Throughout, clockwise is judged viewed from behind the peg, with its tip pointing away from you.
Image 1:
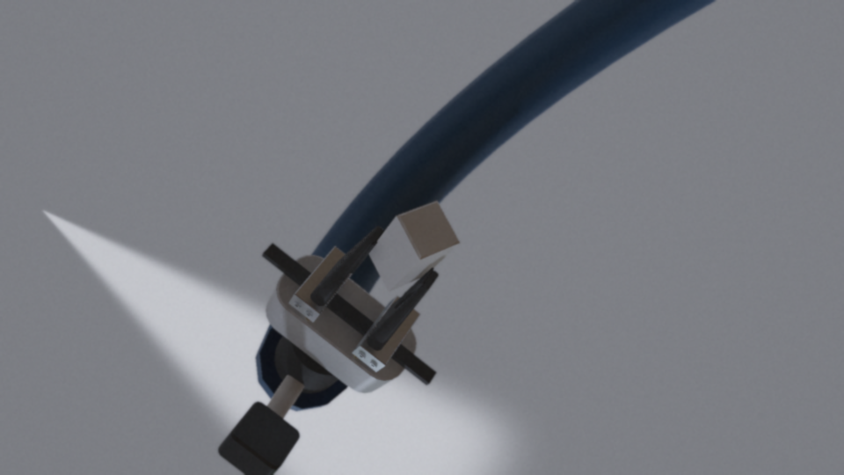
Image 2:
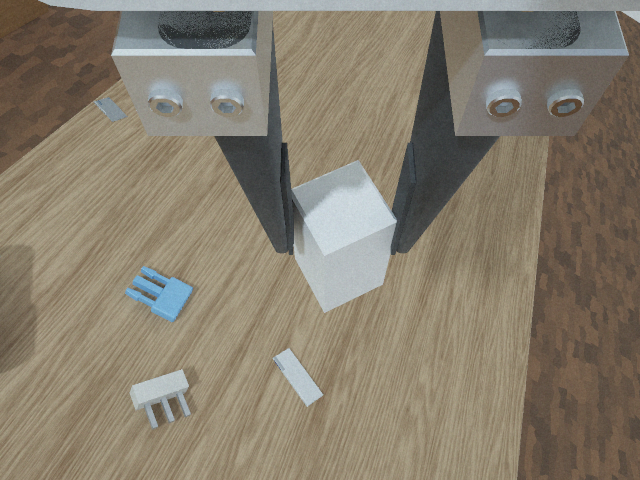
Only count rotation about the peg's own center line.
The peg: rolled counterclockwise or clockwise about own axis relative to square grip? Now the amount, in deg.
counterclockwise, 27°
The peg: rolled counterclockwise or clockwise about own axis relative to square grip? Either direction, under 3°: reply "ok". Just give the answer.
counterclockwise
